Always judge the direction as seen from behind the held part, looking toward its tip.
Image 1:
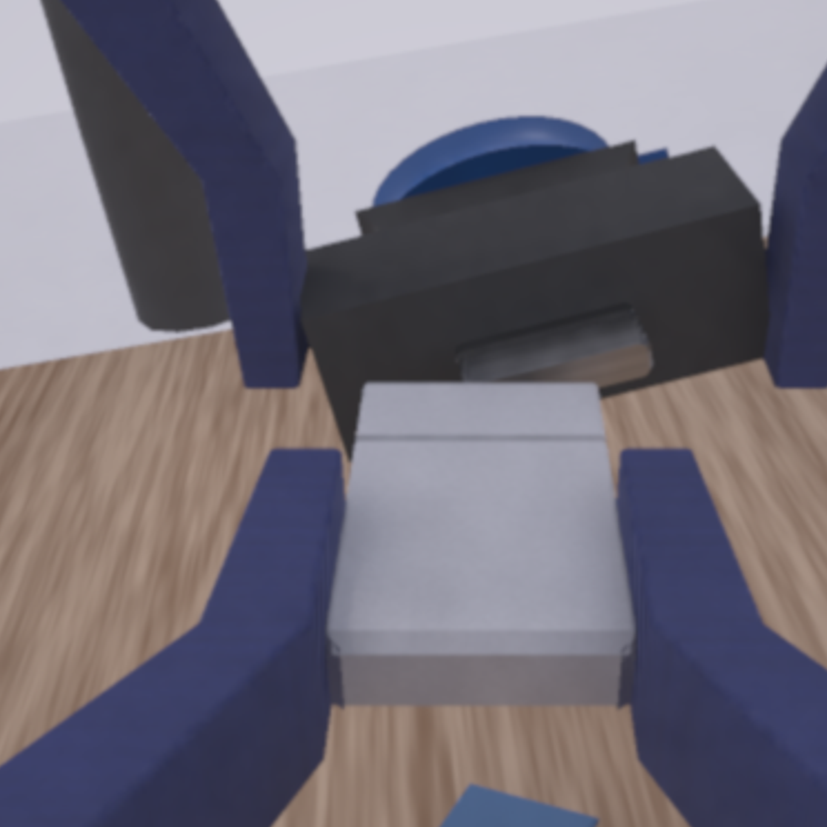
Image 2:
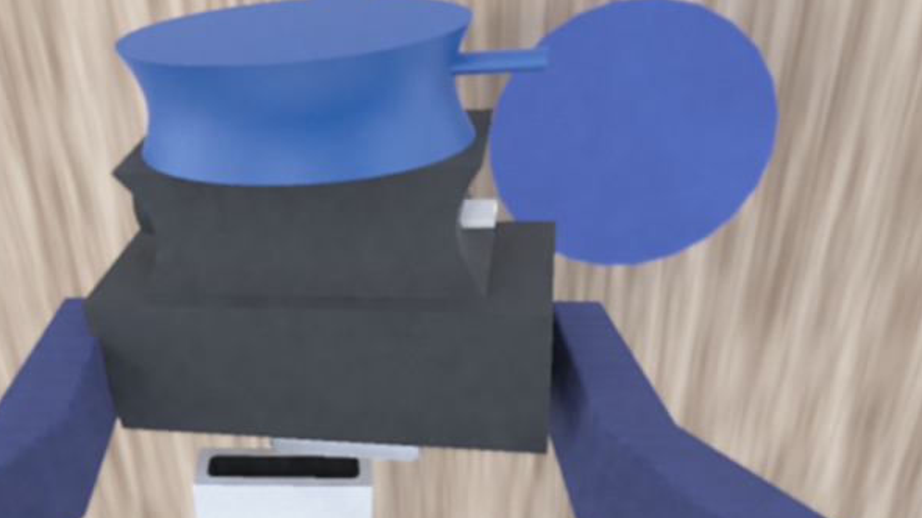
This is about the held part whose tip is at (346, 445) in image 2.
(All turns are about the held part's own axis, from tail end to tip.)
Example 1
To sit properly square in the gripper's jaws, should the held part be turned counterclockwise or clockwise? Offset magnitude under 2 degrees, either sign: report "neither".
counterclockwise
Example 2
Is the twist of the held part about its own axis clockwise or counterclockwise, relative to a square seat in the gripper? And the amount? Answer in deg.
12.1 degrees clockwise
